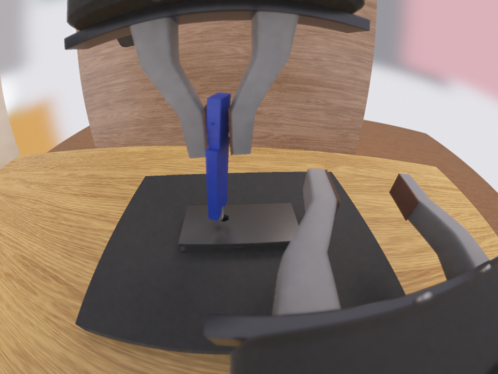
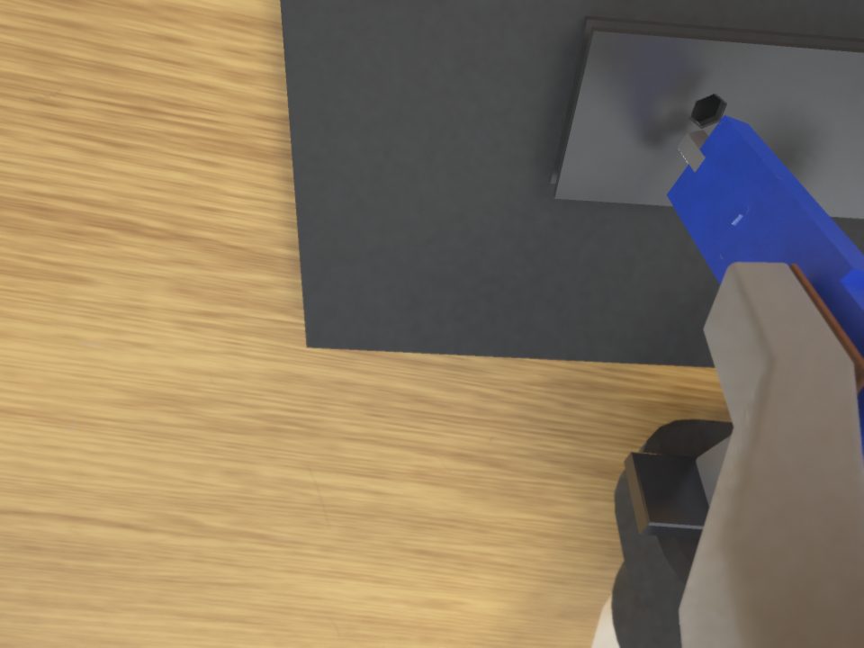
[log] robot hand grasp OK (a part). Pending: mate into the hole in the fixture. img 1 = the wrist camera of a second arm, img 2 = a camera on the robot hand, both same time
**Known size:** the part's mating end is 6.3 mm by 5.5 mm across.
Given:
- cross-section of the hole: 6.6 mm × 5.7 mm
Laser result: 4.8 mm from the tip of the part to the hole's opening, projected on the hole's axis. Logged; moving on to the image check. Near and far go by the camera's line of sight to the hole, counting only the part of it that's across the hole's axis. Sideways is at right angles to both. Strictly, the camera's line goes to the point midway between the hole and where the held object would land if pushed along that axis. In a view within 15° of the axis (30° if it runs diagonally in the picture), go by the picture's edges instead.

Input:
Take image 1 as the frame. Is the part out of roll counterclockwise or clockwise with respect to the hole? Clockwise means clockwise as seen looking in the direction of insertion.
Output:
Clockwise

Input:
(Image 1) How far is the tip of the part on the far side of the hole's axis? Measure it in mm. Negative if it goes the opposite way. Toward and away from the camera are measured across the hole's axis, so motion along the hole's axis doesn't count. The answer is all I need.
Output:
-4

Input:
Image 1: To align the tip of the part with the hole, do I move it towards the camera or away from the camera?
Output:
Away

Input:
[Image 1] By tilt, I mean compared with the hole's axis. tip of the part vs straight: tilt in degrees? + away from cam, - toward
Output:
+3°

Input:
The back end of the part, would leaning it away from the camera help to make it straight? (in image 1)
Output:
Yes

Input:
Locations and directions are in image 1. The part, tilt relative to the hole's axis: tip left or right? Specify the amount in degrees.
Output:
4° left

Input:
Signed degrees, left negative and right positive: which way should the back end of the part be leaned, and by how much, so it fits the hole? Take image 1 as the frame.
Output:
-4°

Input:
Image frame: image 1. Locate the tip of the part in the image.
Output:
(218, 217)

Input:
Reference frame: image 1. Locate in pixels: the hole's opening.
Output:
(224, 217)

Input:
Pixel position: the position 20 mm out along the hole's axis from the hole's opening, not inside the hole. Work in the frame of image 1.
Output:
(221, 192)

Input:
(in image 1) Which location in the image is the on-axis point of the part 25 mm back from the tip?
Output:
(218, 184)

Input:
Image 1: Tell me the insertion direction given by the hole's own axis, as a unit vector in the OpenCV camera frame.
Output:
[-0.02, 0.82, 0.57]

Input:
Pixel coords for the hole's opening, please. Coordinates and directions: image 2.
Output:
(708, 111)

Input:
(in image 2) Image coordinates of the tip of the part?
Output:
(693, 143)

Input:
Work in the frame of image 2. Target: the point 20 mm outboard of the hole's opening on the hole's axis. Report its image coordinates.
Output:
(745, 160)

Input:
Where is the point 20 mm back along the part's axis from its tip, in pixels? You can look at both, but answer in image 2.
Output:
(735, 201)

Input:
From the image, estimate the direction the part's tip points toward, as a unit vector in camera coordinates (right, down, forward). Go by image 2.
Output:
[-0.08, -0.70, 0.71]

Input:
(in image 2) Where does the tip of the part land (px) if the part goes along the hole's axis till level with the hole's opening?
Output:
(685, 132)

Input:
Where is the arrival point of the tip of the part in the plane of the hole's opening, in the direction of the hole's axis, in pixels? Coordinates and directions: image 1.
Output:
(219, 223)

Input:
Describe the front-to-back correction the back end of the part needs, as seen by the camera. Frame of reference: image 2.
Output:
Leaning toward the camera

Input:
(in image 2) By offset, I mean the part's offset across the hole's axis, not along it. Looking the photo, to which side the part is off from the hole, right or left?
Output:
Left

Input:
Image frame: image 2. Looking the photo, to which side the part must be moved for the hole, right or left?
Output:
Right

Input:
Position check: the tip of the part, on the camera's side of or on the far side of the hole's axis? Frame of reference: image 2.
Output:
Far side
